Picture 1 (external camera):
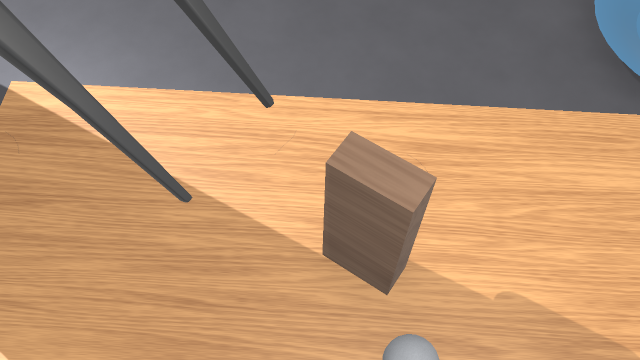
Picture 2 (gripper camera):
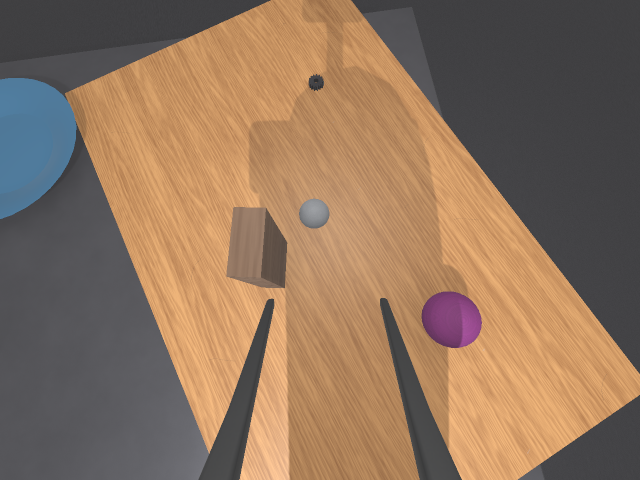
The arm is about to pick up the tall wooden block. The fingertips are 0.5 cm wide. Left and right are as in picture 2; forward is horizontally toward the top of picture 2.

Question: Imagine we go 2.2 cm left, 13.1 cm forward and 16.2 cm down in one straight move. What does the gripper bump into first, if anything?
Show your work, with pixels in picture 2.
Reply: Path of the gripper's tip: (326, 301) to (308, 192)
Height above the table: 18.0 cm to 1.8 cm
After 12.6 cm, a finger hits the tall wooden block at (262, 256).
Answer: The tall wooden block
